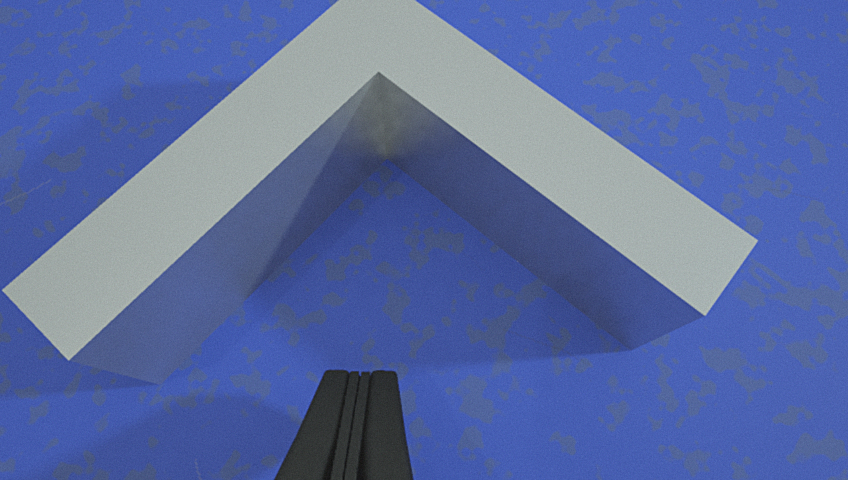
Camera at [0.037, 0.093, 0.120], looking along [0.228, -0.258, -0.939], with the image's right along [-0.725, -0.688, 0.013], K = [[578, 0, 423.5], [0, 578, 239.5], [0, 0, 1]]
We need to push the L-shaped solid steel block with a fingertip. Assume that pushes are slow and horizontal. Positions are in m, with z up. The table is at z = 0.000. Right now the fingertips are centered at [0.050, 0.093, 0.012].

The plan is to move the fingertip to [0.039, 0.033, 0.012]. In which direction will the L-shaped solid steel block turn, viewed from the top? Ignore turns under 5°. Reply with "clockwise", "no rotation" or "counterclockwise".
counterclockwise

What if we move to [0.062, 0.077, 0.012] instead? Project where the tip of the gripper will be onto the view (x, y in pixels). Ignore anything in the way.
[376, 292]
